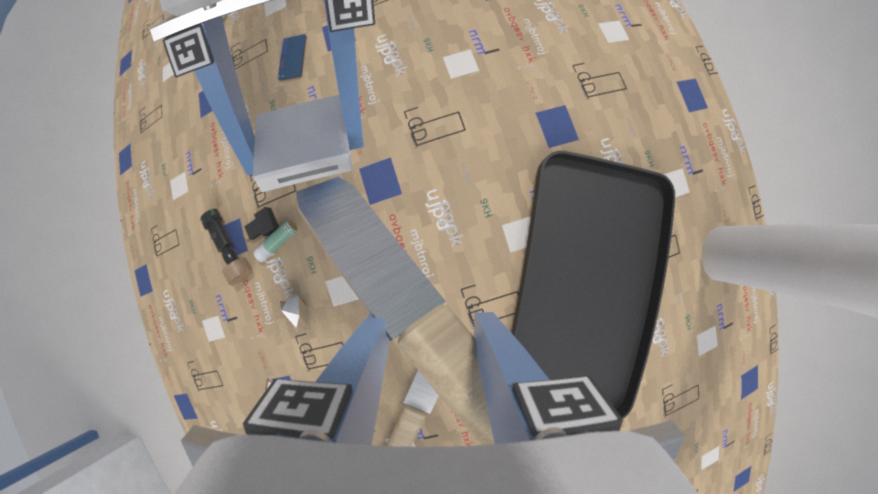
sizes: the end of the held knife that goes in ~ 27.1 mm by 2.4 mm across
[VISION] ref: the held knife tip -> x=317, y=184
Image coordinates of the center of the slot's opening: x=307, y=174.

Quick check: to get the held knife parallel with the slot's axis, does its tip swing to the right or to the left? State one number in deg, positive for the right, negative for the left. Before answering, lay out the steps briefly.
Tip at x=317, y=184
50 mm back along its center line: x=387, y=278
If it were straight, that would be at x=333, y=297
The difference has a component of 56.6 px to the right
At about 2.76 px/mm, that's 56.6 / 2.76 = 20.5 mm
Its rear end leans asin(20.5 / 50) = 24° that way, so its tip points to the left
Answer: 24
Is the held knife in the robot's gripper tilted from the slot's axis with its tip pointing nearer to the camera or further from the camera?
Nearer
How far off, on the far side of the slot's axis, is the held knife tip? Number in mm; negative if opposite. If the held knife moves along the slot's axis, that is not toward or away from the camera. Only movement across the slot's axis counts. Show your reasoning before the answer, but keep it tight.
Tip at x=317, y=184, slot at x=307, y=174
Gap along the axis ≈ 10.6 mm
Pushed straight in, it lands at x=315, y=165
Its miss has a component of 7.3 px nearer to the camera
Scale that way ≈ 1.5 px/mm
Offset = 7.3 / 1.5 = 4.9 mm
Answer: -4.9
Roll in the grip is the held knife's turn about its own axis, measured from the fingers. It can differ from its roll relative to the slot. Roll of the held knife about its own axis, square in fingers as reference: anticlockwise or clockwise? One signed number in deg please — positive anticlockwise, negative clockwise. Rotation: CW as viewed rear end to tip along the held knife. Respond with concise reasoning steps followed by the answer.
Across its tip, its midline runs from x=295, y=192 to x=338, y=177
Square in the fingers, that would run from x=297, y=199 to x=338, y=170
So it's rolled about 29° clockwise
Answer: -29
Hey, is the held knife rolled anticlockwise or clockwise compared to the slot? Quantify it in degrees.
Clockwise, 22 degrees
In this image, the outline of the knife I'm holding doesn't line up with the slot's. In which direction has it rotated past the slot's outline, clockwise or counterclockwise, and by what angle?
Clockwise, 22°.
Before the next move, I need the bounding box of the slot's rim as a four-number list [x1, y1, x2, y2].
[277, 164, 338, 183]
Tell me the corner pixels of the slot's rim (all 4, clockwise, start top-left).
x=277, y=179, x=337, y=164, x=338, y=169, x=279, y=183
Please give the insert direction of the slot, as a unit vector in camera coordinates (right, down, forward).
[-0.28, -0.87, 0.42]
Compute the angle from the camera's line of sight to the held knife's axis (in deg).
58 degrees
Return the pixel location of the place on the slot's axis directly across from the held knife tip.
x=309, y=192
